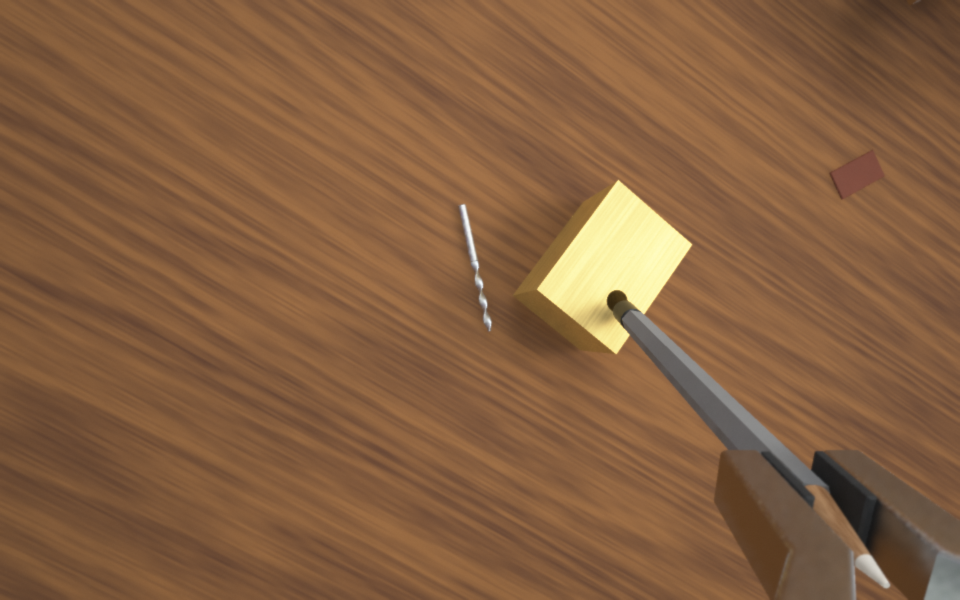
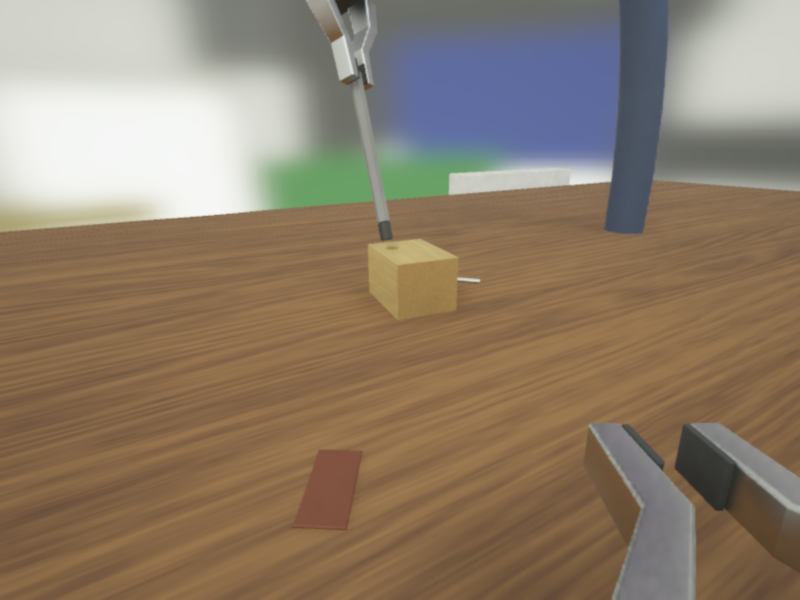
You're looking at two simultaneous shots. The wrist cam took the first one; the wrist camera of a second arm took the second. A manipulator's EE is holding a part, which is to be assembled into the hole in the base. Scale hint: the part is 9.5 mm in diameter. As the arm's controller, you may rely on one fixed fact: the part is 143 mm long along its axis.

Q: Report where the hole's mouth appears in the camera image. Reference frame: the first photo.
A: x=617, y=301
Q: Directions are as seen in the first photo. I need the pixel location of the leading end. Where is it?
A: x=623, y=310
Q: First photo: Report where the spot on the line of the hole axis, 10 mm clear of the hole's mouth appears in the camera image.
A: x=628, y=299
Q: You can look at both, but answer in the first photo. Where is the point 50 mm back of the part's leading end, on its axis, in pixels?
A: x=665, y=354
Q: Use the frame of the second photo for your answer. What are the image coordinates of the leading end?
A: x=387, y=240
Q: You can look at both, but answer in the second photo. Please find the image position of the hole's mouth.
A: x=392, y=248
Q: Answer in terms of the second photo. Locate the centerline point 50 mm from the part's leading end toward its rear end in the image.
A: x=374, y=174
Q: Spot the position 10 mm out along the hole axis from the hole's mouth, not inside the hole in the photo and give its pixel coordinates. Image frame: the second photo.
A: x=392, y=234
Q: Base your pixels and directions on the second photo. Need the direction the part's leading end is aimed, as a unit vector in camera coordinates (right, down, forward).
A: [0.19, 0.98, 0.03]
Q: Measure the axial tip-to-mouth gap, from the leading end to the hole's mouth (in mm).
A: 5.1 mm
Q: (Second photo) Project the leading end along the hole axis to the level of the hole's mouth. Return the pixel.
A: x=387, y=247
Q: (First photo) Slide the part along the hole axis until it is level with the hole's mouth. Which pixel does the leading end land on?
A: x=617, y=311
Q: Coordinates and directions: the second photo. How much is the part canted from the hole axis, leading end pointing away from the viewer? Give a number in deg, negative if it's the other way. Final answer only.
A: -19.7
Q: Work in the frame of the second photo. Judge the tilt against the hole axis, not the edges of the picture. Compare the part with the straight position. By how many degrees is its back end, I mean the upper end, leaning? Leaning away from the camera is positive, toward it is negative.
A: +19.7°
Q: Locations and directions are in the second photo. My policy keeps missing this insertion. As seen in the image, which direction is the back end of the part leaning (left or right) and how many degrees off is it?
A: Left, 10.0 degrees
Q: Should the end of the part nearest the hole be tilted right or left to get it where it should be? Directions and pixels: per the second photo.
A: left
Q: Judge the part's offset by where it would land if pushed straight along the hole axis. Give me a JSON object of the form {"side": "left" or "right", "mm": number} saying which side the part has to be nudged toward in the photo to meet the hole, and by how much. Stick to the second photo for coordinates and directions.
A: {"side": "right", "mm": 3.7}
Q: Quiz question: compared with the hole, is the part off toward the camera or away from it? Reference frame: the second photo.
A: Away from it
